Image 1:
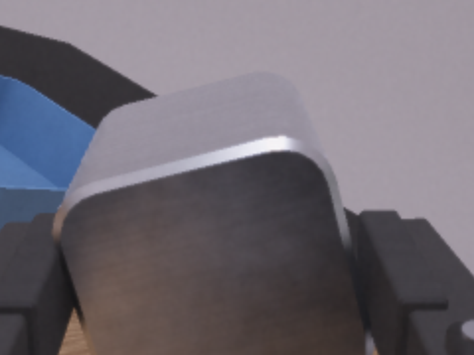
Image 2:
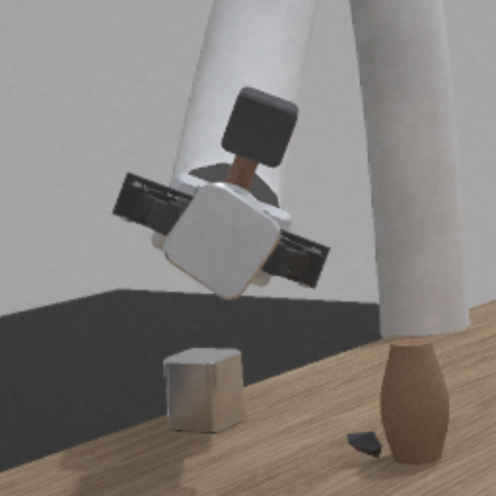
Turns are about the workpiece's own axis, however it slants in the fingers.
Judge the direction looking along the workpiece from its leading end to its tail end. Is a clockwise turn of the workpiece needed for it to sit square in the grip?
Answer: no
